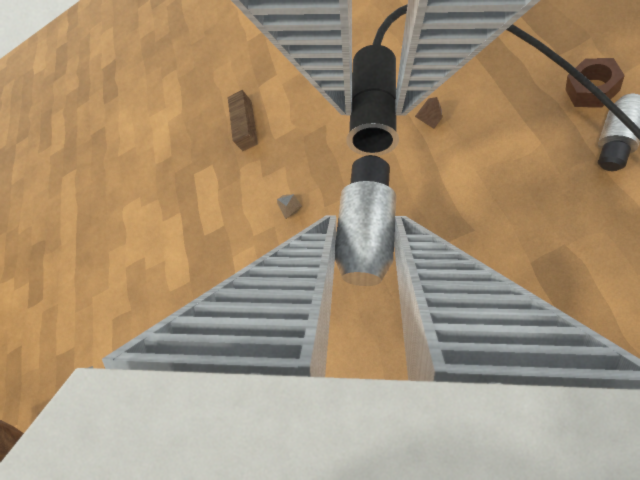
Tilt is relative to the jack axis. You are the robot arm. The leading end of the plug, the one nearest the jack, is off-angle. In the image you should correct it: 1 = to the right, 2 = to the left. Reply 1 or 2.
2

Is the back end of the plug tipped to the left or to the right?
left

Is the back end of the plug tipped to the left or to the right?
left

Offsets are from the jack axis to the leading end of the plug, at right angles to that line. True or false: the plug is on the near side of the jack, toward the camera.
False
